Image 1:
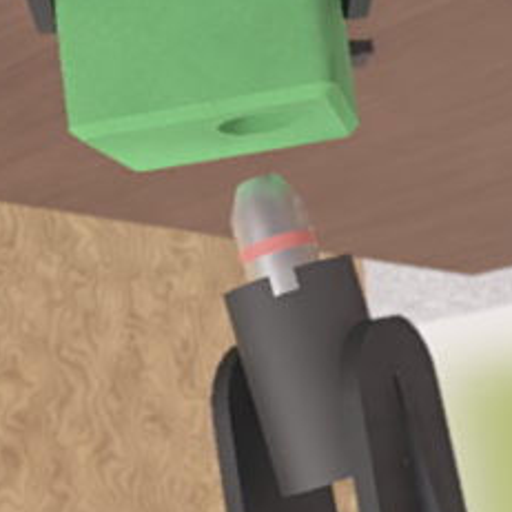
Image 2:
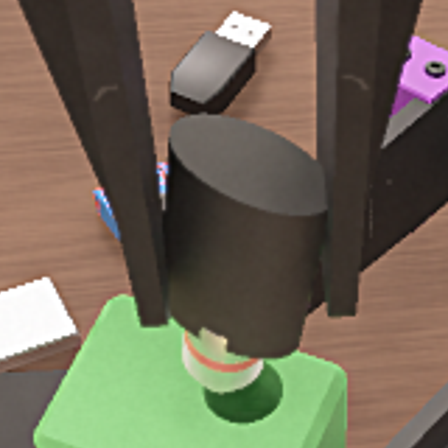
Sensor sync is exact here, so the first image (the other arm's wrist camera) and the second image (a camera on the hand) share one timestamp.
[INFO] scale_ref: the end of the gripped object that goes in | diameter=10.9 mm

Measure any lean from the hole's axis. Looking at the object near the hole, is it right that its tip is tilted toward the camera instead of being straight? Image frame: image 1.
No
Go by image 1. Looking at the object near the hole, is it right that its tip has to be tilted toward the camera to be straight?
Yes
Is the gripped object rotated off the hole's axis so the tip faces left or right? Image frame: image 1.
Left
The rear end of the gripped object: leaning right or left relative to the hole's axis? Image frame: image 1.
Right
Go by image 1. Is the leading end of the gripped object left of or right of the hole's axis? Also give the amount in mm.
Left, 1.0 mm
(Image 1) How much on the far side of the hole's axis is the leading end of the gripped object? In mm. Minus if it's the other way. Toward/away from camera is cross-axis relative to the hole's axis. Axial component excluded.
3.4
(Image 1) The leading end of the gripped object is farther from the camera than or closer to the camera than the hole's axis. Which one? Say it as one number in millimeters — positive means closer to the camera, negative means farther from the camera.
-3.4
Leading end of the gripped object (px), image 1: (258, 182)
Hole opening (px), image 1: (257, 124)
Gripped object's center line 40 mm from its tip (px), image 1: (340, 449)
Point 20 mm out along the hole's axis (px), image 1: (275, 262)
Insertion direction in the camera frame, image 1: [-0.13, -0.99, 0.09]
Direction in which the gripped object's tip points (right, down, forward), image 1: [-0.29, -0.95, 0.12]
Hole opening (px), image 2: (243, 389)
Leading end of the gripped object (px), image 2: (220, 372)
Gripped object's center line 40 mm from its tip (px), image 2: (249, 187)
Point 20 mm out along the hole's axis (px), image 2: (233, 303)
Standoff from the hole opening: 7.7 mm
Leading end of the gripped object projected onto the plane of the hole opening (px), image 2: (224, 403)
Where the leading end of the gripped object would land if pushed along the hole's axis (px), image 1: (251, 130)
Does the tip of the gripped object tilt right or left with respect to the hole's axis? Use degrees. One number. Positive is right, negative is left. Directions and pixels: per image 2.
-9
